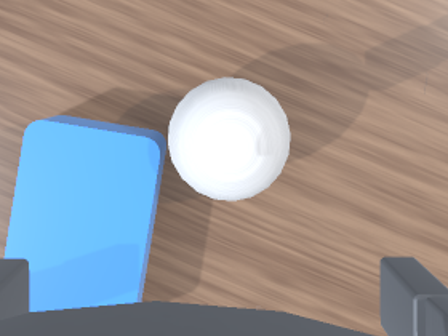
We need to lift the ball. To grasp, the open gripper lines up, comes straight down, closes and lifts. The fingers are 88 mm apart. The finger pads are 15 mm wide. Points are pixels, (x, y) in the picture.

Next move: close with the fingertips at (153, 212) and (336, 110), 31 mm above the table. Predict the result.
It's held firmly, and lifts cleanly.
